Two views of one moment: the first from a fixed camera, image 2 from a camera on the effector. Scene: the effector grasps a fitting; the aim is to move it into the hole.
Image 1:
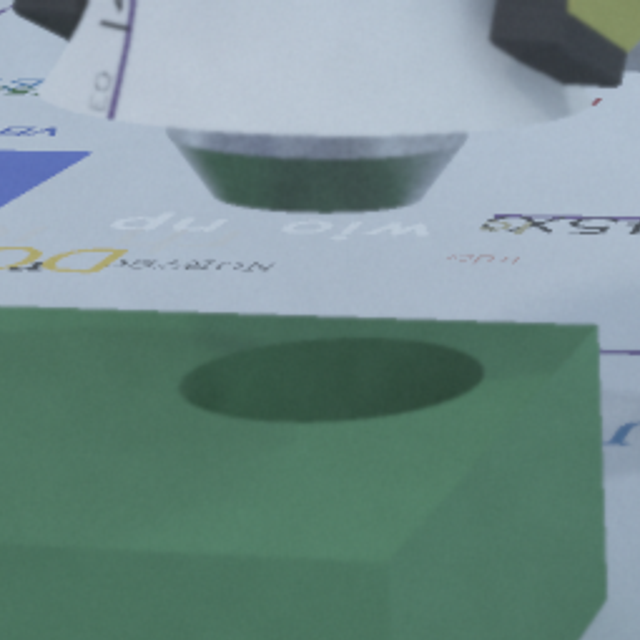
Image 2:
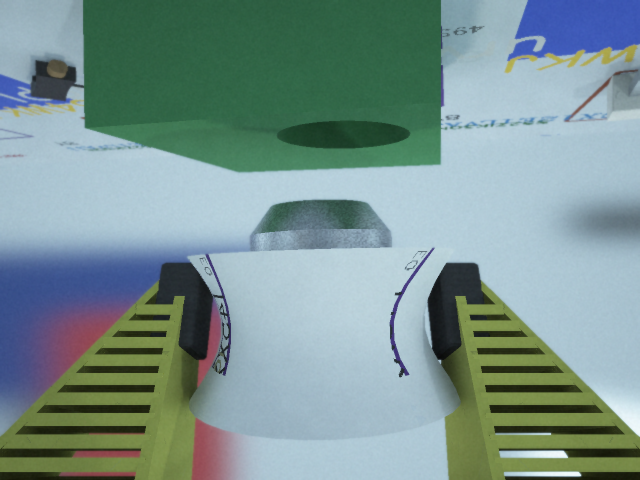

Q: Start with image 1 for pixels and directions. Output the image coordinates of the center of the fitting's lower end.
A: [317, 195]
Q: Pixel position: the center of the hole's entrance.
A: [332, 378]
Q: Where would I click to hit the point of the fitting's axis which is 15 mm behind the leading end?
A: [317, 52]
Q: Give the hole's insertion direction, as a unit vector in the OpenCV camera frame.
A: [0.03, 0.94, 0.34]
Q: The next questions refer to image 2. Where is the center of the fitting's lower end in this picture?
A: [319, 206]
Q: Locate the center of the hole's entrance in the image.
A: [342, 136]
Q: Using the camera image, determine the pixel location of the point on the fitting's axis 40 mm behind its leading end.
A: [324, 386]
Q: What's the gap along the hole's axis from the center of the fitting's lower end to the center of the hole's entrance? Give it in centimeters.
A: 1.74 cm
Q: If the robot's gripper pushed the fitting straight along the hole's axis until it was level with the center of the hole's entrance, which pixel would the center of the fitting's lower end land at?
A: [319, 129]
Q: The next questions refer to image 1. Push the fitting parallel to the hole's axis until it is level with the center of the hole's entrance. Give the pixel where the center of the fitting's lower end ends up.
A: [327, 353]
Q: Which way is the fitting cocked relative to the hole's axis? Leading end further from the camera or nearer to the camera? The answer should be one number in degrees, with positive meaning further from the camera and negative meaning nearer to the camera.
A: -3
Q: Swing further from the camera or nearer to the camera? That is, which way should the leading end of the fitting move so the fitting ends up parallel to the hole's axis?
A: Further
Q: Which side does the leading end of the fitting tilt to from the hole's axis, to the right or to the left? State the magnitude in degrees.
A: Left, 4 degrees
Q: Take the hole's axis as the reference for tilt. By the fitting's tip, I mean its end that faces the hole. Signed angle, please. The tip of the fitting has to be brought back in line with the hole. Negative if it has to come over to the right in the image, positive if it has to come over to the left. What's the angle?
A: -4°
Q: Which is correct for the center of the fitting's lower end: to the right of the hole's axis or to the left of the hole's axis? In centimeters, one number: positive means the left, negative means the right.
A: 0.03
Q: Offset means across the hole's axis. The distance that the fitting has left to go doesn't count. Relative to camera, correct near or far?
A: Near
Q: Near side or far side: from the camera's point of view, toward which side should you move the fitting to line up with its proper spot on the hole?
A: Near side
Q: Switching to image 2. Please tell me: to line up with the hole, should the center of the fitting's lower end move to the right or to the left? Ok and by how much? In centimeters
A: Right, 0.55 cm
